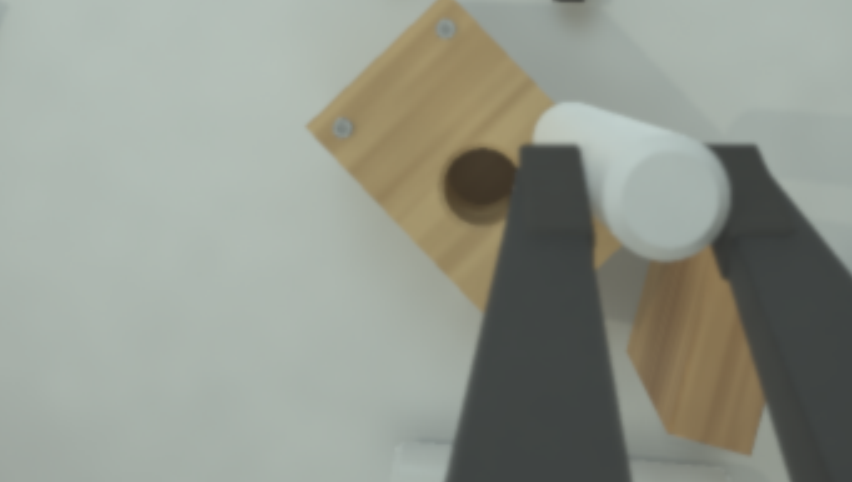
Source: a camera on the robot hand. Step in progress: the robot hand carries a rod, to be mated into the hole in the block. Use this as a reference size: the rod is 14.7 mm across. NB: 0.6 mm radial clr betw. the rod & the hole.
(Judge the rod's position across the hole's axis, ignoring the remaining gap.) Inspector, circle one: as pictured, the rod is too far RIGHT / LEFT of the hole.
Right
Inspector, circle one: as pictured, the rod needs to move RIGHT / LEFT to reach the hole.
Left
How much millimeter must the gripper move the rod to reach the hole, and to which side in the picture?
16.8 mm to the left
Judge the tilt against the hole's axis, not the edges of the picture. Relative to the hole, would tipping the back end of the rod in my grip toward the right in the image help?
No
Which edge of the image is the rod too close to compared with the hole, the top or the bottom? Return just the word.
top
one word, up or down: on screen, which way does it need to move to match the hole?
down
